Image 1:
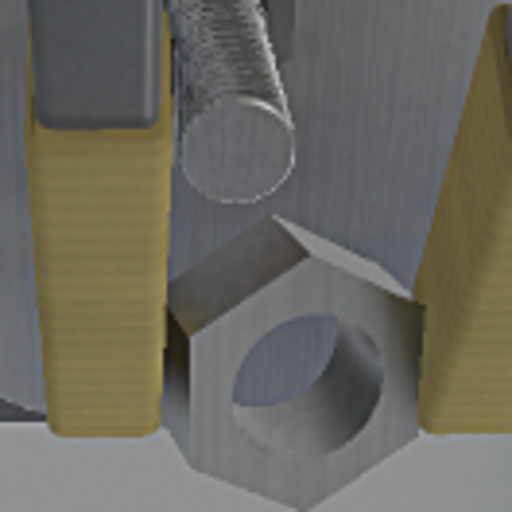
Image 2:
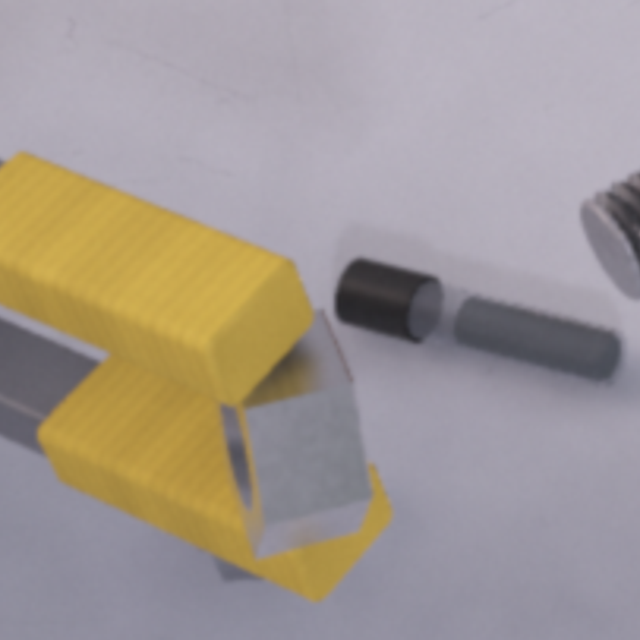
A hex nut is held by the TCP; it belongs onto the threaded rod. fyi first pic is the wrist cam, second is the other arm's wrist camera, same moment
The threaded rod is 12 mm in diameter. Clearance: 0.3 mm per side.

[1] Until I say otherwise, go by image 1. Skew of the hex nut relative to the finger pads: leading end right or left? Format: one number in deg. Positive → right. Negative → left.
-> -13

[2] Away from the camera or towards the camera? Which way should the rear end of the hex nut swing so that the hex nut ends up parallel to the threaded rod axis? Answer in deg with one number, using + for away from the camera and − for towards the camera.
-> 8

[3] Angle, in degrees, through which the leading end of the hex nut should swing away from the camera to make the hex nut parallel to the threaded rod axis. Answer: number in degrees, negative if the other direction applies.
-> -8

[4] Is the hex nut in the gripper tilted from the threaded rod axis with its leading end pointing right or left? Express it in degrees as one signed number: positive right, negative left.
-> -14

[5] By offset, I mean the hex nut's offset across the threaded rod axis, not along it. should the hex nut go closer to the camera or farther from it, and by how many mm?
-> closer to the camera, 1.2 mm

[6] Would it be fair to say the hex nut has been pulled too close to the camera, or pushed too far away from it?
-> pushed

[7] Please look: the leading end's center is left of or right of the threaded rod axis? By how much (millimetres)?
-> 0.4 mm left
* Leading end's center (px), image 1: [267, 339]
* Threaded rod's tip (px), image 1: [238, 153]
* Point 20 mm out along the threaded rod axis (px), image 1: [257, 259]
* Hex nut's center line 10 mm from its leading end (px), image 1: [307, 387]
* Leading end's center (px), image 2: [342, 419]
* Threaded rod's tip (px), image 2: [608, 252]
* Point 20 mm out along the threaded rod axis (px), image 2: [434, 353]
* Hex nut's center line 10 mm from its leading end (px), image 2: [238, 446]
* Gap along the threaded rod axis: 30.7 mm
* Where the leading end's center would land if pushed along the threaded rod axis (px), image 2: [615, 260]
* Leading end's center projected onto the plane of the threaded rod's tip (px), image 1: [236, 165]
